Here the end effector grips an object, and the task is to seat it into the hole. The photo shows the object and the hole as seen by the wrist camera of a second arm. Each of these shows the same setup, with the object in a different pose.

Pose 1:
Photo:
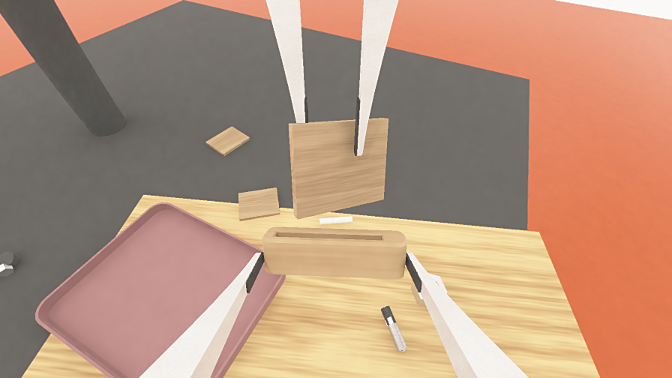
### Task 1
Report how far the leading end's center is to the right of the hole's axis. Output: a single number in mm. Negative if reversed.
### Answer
7.4

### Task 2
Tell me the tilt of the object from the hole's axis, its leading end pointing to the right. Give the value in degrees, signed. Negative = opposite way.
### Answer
0.0

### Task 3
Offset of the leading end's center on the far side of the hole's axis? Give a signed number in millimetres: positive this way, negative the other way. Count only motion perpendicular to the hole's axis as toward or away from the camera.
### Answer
14.2

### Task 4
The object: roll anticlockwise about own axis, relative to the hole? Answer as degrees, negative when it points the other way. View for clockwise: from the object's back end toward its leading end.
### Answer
34.1

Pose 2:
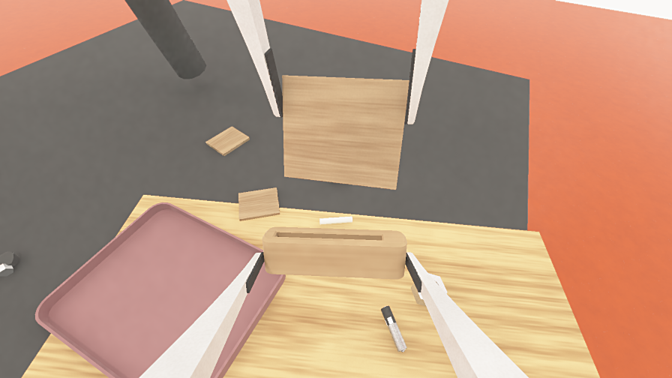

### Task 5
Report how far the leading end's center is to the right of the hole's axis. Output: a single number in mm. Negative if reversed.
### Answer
5.5

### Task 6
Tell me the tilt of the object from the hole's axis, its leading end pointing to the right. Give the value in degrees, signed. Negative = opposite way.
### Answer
-2.6

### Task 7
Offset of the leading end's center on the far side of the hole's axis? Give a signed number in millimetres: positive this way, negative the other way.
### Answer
0.7

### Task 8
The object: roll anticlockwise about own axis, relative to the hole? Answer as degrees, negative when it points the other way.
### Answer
-9.5

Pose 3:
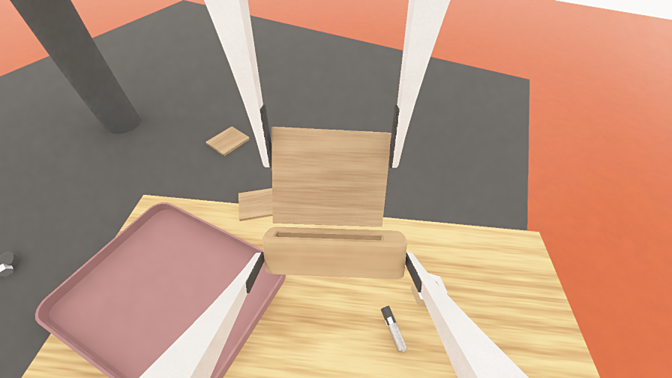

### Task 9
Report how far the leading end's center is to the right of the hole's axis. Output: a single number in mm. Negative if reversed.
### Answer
0.0

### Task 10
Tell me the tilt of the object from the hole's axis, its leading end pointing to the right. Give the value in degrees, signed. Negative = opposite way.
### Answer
-3.2

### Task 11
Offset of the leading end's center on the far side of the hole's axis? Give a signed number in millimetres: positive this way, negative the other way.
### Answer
0.0

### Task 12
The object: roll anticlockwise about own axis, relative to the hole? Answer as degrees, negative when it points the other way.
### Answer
6.1

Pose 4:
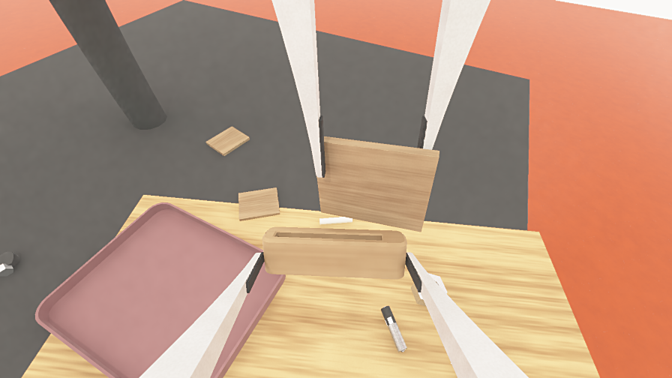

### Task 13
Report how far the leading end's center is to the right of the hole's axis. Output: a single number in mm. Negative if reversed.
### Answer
21.6

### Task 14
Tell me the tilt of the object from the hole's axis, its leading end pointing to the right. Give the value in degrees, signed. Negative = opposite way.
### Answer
1.3

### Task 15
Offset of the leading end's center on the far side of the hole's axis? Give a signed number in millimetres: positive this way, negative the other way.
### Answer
10.5

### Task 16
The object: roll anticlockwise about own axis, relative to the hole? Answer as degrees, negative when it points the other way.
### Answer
-13.7

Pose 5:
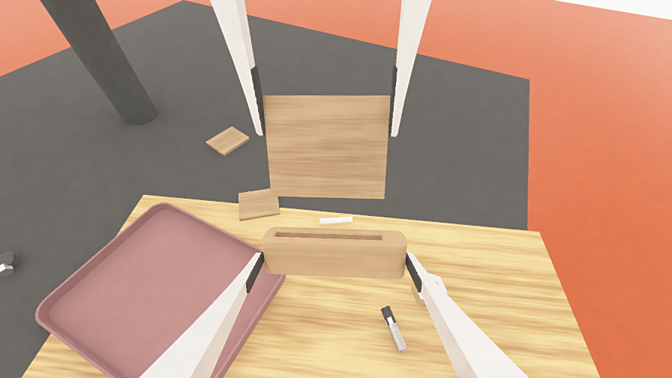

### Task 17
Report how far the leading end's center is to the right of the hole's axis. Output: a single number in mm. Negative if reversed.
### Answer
0.0

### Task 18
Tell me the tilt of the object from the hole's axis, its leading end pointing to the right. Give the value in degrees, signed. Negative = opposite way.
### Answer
0.0

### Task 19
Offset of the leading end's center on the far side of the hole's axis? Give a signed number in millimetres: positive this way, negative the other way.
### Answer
0.0

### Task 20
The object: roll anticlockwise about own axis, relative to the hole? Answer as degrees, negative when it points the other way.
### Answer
0.0

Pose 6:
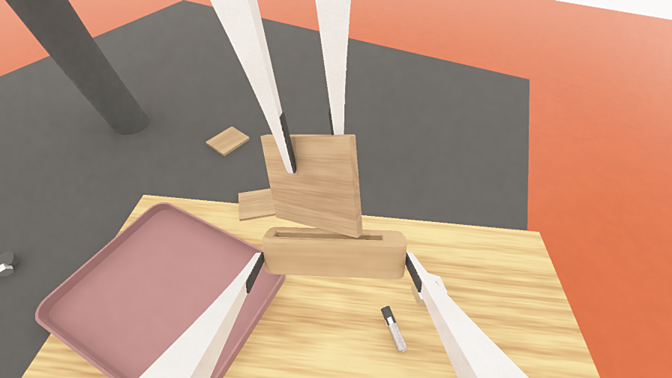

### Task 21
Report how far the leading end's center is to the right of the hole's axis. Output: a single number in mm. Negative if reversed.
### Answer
-6.3

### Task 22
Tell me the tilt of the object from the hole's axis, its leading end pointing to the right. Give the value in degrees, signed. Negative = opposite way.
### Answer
5.7

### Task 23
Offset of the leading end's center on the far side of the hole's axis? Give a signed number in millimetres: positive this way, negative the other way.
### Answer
3.5

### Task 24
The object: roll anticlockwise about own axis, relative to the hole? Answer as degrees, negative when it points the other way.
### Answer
-31.6

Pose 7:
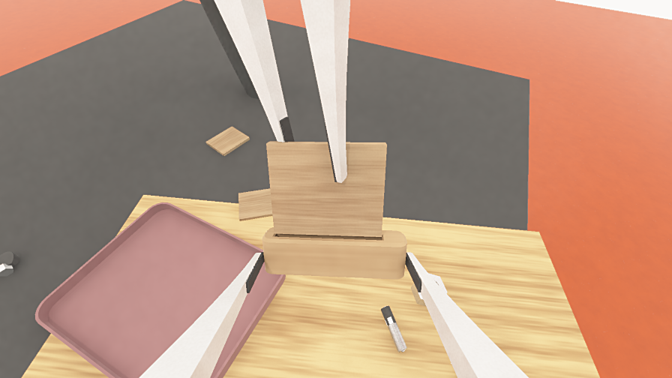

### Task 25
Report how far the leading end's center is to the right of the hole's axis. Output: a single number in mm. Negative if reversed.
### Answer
-0.2

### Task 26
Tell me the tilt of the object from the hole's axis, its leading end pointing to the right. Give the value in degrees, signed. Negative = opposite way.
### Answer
0.1

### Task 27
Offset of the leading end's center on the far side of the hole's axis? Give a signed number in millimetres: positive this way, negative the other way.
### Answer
0.0

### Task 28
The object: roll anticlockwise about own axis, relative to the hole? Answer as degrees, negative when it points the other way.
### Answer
0.0

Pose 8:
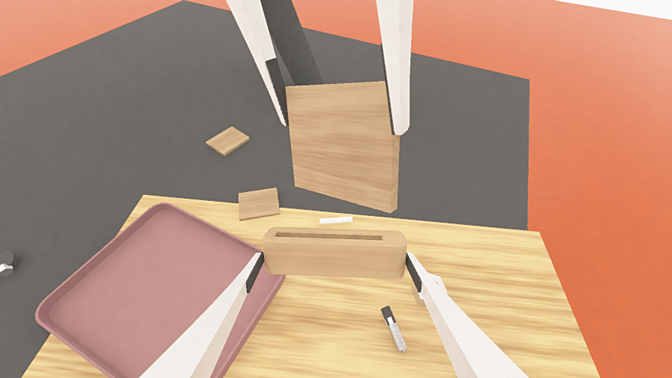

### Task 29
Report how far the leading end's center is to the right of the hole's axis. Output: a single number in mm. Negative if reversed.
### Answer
5.6

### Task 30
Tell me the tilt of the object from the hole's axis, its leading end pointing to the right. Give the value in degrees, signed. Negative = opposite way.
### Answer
2.2

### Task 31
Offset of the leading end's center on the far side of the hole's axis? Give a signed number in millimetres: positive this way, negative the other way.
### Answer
-12.3

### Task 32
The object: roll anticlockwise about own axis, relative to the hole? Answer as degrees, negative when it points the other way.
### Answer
-37.2
